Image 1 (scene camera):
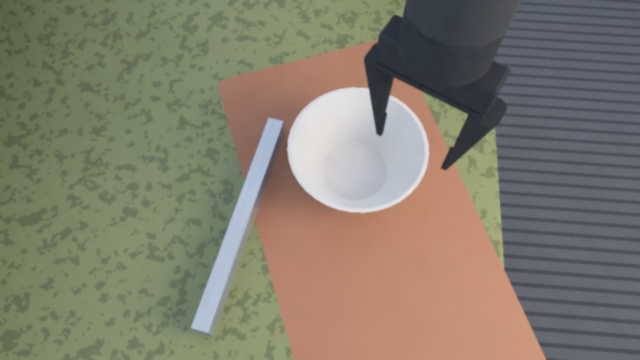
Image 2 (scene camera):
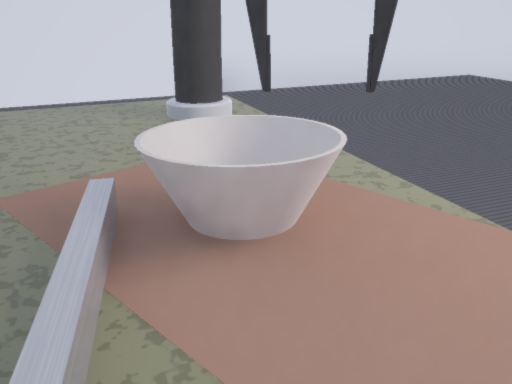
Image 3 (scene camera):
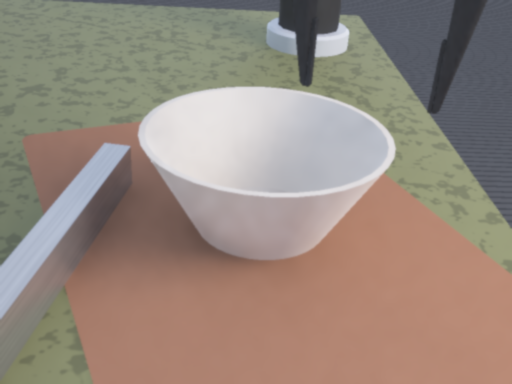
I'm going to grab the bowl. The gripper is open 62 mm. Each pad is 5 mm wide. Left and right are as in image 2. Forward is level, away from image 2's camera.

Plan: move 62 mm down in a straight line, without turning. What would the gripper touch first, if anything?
Nothing
